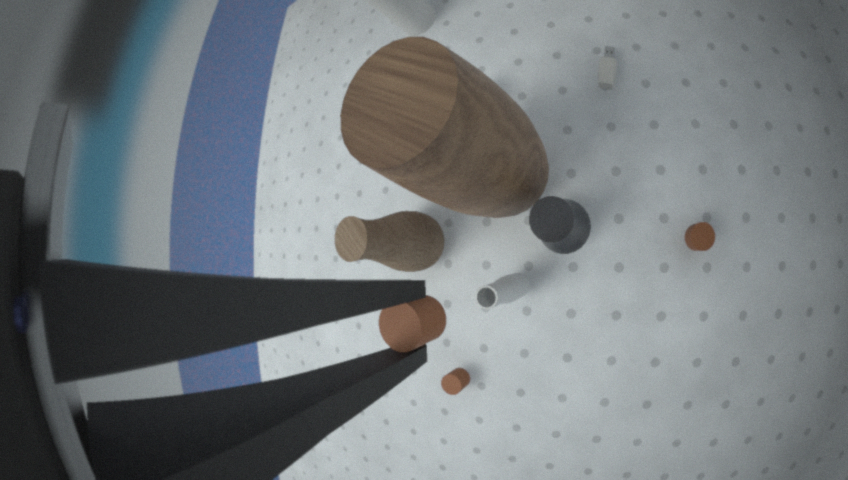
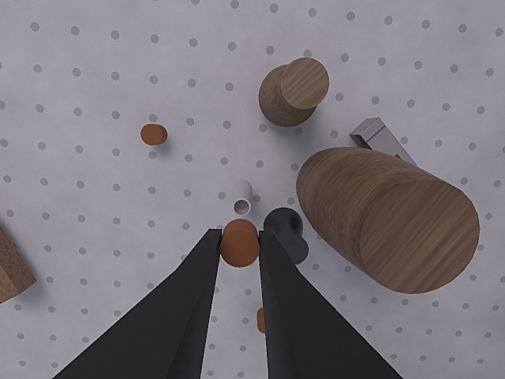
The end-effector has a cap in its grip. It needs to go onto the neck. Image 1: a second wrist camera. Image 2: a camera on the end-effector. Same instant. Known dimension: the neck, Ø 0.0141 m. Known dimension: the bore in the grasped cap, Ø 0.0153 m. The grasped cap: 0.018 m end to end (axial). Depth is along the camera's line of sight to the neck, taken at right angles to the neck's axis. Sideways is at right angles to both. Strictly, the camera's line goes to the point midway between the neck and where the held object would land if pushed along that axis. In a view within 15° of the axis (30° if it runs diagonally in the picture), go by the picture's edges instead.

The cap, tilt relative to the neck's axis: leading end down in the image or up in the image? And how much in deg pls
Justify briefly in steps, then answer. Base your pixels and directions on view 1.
Leading end at (426, 317)
10 mm back along its center line: (412, 322)
If it were straight, that would be at (412, 322)
The difference has a component of 0.1 px up in the image
At about 2.66 px/mm, that's 0.1 / 2.66 = 0.0 mm
Its rear end leans asin(0.0 / 10) = 0° that way
Final answer: 0°

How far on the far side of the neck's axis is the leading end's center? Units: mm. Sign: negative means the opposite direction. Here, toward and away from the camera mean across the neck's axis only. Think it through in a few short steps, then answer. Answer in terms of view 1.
View 1: leading end at (426, 317), neck at (486, 297)
View 2: leading end at (240, 235), neck at (241, 207)
Let g be the gap along the axis, d the offset away from view 1's camera, and s the offset downward in view 1
s ≈ -0.4 mm
In view 1 it looks 25.1 mm out along the axis: 0.38 g + 0.93 d = 25.1
In view 2 it looks 15.0 mm out along the axis: 0.26 g - 0.9 d + 0.34 s = 15.0
Solving: g = 62.8 mm, d = 1.3 mm
Final answer: 1.3
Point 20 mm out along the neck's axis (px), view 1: (472, 302)
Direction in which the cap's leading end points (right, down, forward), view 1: [0.53, 0.03, 0.84]
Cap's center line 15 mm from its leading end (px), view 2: (239, 246)
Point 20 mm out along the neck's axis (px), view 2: (241, 214)
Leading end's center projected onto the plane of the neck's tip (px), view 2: (241, 205)
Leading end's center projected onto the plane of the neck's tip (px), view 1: (483, 297)
